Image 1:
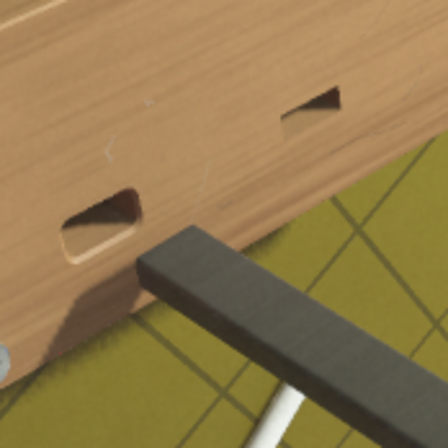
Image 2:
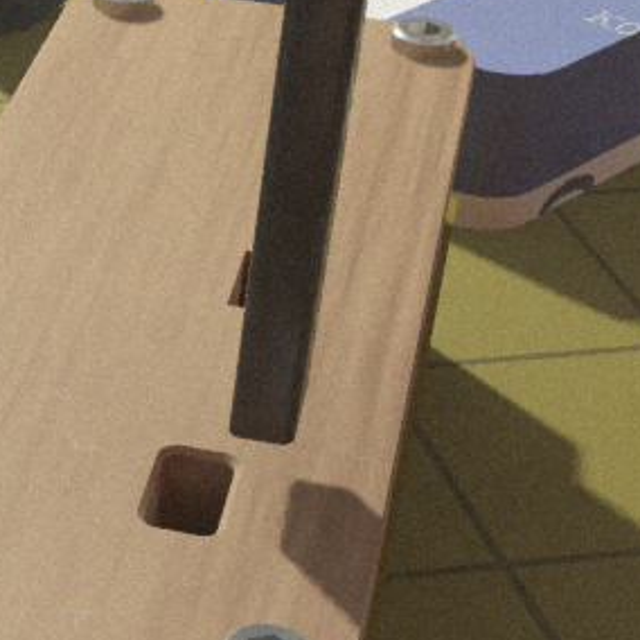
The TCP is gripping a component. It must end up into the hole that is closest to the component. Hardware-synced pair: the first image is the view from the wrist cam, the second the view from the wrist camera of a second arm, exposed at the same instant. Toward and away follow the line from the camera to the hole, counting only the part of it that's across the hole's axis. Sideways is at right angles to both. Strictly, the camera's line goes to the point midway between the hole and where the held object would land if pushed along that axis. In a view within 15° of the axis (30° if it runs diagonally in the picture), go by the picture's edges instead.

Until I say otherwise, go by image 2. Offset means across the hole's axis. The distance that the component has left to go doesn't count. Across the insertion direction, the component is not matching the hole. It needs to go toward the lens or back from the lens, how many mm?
Toward the lens, 4 mm.
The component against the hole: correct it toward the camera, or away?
toward the camera
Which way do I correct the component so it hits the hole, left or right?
left
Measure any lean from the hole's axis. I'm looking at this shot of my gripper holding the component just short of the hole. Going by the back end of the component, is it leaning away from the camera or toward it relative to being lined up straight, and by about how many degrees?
Away from the camera, 2°
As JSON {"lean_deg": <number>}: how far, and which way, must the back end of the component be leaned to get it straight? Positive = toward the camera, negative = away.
{"lean_deg": 2}
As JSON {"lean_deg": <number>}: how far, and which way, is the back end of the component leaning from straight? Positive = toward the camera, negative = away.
{"lean_deg": -2}
